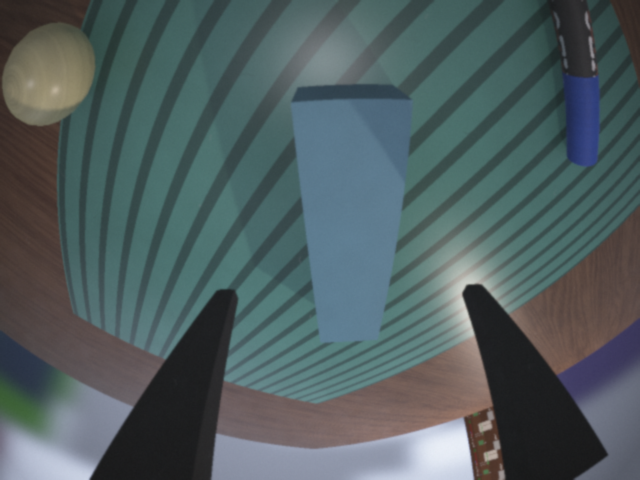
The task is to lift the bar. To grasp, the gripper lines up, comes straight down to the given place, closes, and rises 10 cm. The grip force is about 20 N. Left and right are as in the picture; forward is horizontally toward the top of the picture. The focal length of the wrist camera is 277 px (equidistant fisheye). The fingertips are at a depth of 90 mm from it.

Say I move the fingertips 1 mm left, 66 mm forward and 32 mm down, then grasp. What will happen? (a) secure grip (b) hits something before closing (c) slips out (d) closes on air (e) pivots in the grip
d
